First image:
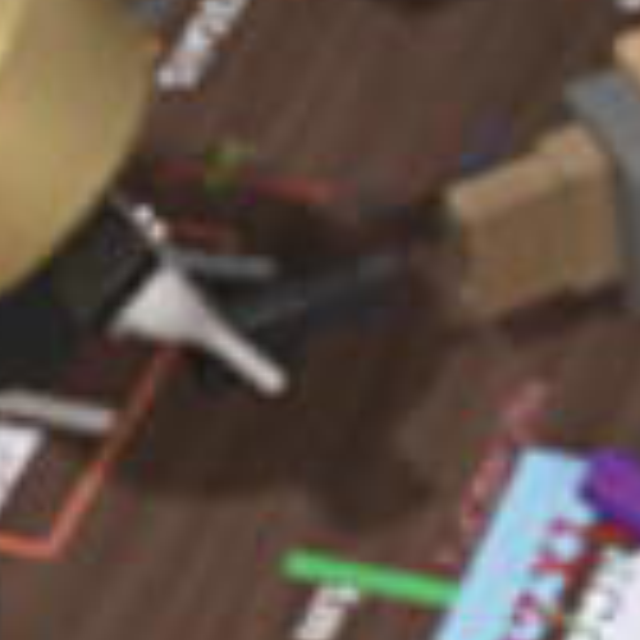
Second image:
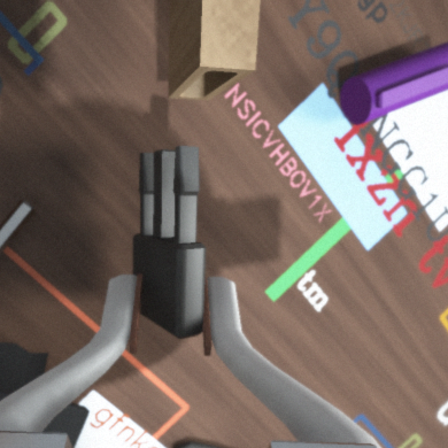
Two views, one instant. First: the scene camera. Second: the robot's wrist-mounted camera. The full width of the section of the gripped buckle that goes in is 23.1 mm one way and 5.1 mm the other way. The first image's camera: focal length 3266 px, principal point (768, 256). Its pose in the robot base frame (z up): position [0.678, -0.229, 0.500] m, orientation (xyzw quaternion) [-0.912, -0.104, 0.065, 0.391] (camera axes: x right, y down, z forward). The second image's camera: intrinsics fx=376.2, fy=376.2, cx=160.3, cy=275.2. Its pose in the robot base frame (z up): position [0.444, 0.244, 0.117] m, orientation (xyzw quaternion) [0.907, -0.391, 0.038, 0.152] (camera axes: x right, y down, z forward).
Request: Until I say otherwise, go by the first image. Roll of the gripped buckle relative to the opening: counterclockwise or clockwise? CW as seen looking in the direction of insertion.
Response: Clockwise
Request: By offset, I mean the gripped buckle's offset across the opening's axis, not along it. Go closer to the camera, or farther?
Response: Closer.
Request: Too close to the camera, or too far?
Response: Too far.
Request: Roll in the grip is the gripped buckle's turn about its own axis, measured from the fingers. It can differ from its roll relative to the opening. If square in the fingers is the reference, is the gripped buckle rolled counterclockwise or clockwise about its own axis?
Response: Clockwise
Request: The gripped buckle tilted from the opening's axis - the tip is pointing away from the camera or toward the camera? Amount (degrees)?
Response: 1° away
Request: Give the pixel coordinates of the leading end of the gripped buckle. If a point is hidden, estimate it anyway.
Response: (393, 283)
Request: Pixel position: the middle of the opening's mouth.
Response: (461, 257)
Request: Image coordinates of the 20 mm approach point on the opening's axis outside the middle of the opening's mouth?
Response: (375, 291)
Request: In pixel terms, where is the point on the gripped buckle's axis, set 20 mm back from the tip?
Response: (307, 316)
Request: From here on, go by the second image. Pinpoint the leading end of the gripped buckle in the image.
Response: (166, 150)
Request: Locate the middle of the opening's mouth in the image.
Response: (205, 86)
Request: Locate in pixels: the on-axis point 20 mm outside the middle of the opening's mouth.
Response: (201, 178)
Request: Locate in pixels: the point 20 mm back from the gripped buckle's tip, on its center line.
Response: (165, 231)
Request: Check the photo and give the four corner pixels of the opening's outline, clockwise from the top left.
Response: (178, 96), (207, 70), (239, 72), (203, 98)
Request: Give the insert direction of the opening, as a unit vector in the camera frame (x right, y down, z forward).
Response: [0.01, -0.97, -0.25]
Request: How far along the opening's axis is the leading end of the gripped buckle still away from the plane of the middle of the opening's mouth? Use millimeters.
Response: 13 mm
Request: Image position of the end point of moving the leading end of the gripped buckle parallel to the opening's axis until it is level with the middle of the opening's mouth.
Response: (167, 91)
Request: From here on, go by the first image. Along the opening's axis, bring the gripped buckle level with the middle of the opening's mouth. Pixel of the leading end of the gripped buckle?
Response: (450, 260)
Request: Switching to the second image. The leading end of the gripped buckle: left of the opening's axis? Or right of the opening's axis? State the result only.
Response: Left
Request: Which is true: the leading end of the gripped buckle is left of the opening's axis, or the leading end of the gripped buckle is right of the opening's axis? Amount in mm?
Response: 9 mm left
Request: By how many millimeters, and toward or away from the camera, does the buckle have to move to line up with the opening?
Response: 5 mm toward the camera.
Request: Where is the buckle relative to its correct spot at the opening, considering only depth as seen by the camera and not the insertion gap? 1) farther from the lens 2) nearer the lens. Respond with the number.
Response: 1
